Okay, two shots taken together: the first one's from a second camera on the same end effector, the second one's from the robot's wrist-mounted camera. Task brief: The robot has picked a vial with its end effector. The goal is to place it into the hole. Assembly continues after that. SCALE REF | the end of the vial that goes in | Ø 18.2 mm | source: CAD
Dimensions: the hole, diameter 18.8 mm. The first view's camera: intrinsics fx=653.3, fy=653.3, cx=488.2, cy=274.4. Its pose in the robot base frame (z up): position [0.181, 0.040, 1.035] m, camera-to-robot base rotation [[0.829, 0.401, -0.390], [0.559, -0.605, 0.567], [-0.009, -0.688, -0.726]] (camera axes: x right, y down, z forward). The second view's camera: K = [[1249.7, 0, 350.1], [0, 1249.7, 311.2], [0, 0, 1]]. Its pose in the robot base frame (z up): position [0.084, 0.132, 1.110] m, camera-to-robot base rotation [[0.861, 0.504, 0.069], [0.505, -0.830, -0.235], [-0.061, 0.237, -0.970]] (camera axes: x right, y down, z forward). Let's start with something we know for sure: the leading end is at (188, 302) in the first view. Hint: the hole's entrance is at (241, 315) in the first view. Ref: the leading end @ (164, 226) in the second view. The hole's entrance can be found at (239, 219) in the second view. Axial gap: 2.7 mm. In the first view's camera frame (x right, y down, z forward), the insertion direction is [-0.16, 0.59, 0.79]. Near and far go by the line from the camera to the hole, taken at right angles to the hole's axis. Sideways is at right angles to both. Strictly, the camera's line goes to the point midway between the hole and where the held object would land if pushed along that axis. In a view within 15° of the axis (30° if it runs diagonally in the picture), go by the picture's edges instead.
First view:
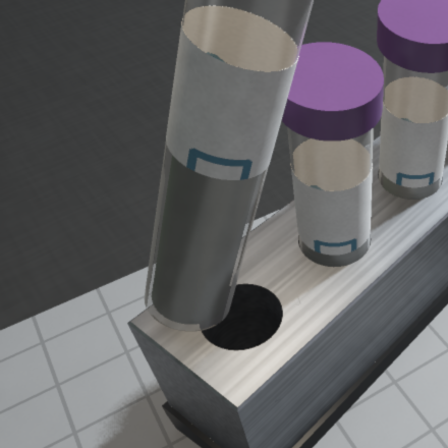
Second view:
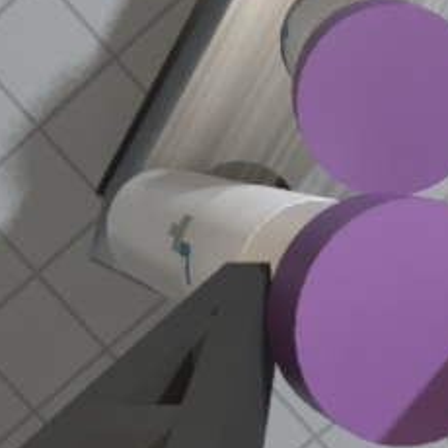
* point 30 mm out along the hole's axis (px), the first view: (221, 235)
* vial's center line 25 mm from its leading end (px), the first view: (203, 226)
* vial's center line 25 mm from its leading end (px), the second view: (206, 243)
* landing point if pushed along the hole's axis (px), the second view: (164, 221)
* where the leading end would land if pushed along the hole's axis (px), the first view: (190, 308)

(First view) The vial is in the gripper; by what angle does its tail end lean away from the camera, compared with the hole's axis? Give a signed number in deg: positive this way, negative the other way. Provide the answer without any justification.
+1

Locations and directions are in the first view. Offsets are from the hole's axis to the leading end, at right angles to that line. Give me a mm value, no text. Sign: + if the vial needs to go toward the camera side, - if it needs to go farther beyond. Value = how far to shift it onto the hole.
5.9

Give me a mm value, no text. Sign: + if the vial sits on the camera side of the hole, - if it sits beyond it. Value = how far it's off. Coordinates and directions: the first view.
-5.9
